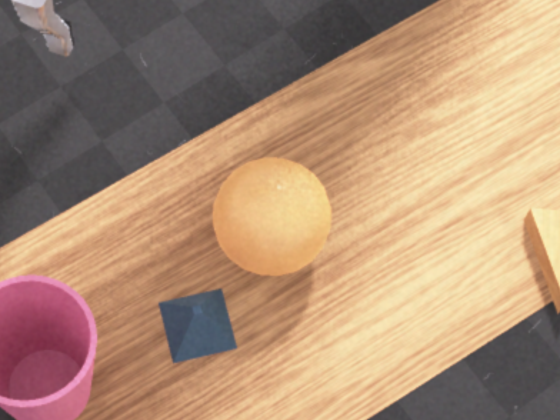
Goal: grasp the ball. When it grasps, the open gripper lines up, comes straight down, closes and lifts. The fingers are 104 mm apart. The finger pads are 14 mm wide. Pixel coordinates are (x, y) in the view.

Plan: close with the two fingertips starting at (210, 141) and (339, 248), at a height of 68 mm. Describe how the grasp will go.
It slips out of the fingers as they lift.
